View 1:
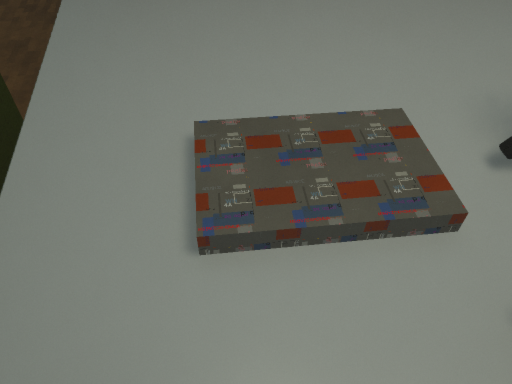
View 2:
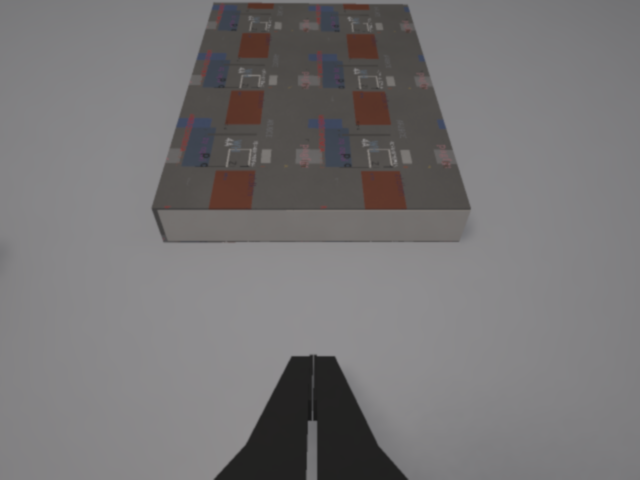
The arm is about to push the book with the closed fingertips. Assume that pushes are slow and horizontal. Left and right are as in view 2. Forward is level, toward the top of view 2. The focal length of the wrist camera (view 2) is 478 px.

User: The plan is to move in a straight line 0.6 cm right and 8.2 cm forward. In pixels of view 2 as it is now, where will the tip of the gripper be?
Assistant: (328, 185)

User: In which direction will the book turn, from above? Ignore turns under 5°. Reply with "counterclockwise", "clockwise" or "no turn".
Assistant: no turn

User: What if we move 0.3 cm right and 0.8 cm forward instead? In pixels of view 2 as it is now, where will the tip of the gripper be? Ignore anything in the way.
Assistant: (321, 341)
